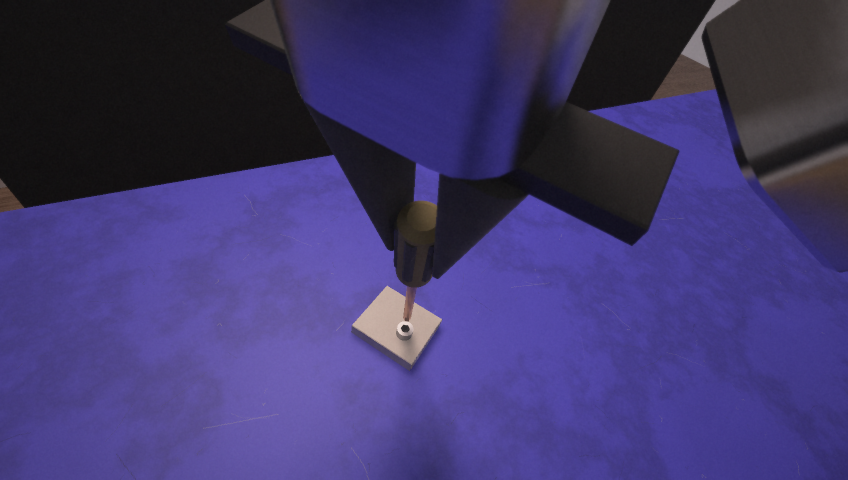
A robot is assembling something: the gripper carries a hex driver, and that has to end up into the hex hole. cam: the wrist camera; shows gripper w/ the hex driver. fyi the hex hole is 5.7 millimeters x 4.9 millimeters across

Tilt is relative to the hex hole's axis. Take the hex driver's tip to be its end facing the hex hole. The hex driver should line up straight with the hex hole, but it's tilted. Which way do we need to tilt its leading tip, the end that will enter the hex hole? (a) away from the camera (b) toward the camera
b

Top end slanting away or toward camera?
toward

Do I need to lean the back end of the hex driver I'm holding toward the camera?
No.

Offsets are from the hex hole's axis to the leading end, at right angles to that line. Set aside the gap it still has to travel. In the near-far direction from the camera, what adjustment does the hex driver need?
Move it nearer the camera.
